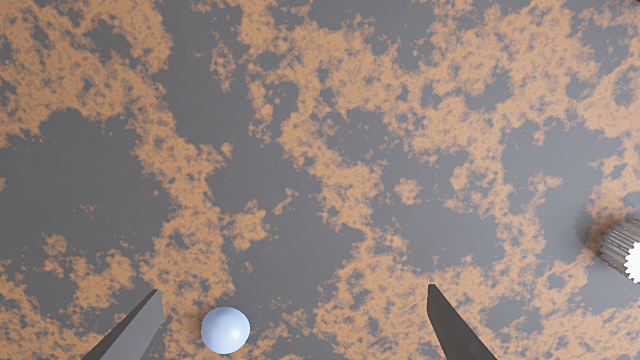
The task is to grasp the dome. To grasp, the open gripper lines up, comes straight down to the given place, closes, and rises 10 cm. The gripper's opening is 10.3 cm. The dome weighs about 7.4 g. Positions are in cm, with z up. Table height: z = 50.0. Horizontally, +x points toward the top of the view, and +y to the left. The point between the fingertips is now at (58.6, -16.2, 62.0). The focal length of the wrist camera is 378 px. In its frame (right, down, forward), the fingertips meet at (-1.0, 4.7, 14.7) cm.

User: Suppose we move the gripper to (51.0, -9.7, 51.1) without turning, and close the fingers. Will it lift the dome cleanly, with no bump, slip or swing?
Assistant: No

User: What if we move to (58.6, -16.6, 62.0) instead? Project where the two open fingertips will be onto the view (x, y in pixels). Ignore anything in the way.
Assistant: (173, 302) and (438, 297)

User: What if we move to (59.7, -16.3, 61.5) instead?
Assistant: (168, 271) and (430, 265)

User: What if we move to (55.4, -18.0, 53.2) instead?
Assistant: (251, 268) and (413, 265)

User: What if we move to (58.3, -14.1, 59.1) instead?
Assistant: (142, 273) and (364, 269)

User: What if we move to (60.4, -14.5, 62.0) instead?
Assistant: (113, 260) and (387, 255)

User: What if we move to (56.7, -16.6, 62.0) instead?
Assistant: (177, 344) and (433, 339)
